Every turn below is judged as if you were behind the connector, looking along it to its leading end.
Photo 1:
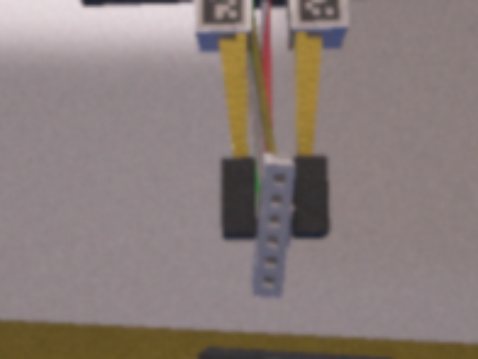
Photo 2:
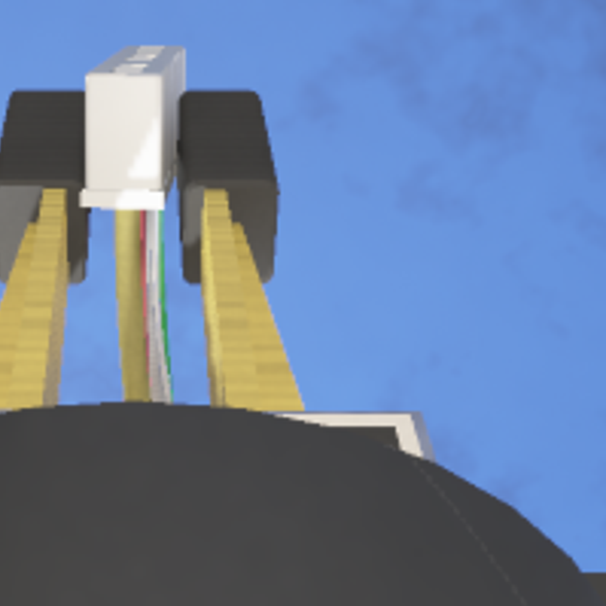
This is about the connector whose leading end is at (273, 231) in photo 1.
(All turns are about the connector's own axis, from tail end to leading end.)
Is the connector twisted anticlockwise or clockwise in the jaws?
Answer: Anticlockwise
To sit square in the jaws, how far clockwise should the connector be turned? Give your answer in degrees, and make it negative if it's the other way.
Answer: 6
